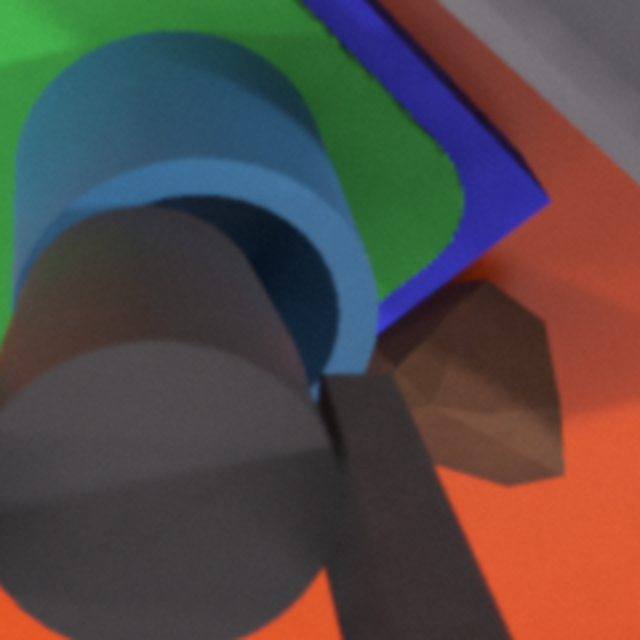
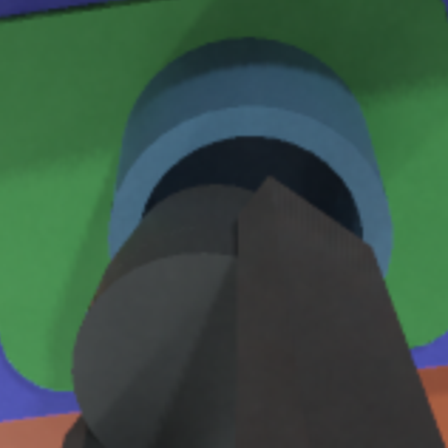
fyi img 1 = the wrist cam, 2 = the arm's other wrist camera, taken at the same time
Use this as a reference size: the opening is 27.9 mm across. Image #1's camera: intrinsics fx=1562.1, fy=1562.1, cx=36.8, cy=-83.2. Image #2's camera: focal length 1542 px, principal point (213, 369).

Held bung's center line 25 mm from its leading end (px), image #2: (206, 364)
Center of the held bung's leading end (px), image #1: (140, 315)
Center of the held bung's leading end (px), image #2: (217, 272)

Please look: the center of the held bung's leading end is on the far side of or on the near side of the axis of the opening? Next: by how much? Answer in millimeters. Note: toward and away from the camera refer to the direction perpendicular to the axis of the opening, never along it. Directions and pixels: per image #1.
Near side, 2.1 mm
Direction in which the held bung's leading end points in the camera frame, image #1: [0.02, -0.29, 0.96]

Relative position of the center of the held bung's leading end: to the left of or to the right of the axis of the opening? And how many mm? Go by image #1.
Left, 5.0 mm

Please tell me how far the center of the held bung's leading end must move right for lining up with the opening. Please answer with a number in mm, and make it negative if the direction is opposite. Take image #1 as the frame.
5.0
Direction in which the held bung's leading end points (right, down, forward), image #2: [0.05, -0.46, 0.89]
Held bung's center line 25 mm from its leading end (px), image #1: (153, 481)
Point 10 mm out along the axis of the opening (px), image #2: (252, 276)
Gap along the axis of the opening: 0.8 mm
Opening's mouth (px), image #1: (194, 322)

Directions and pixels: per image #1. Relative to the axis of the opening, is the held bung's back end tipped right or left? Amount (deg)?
Left, 1°

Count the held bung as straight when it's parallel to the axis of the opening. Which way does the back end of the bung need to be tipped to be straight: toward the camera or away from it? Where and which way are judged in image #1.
The back end needs to be tipped away from the camera.

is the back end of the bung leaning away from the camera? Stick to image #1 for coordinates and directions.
no
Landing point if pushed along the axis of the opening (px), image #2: (217, 269)
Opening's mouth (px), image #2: (250, 243)
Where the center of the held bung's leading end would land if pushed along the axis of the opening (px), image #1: (140, 311)
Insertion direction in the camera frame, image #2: [0.00, -0.46, 0.89]
